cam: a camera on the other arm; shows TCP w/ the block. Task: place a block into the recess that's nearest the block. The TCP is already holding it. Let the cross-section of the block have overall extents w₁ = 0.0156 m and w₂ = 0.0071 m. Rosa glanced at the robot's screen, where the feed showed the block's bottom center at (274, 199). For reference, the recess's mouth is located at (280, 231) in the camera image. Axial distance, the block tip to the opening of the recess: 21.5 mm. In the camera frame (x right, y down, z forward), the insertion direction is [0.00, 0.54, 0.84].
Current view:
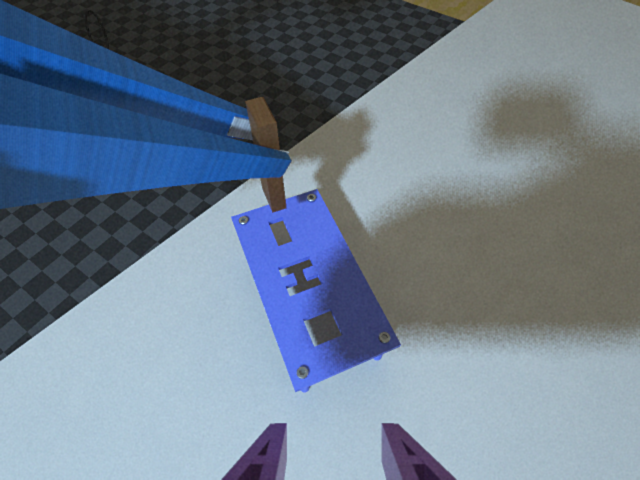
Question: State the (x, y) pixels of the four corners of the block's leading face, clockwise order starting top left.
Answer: (264, 190), (275, 187), (285, 208), (273, 212)
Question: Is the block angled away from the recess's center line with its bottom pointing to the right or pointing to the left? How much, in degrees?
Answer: 0 deg
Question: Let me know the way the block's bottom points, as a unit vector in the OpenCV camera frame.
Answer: [0.00, 0.54, 0.84]
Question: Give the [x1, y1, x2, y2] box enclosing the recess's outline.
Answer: [267, 216, 293, 246]
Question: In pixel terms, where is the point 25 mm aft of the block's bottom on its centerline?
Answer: (268, 163)
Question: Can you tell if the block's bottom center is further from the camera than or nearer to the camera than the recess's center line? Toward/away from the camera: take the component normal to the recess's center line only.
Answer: further
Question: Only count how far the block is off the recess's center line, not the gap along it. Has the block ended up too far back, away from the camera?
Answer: Yes
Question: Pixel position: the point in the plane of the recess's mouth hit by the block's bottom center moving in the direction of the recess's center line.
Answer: (278, 224)
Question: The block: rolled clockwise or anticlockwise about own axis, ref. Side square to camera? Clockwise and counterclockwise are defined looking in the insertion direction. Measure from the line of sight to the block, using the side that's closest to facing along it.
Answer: anticlockwise
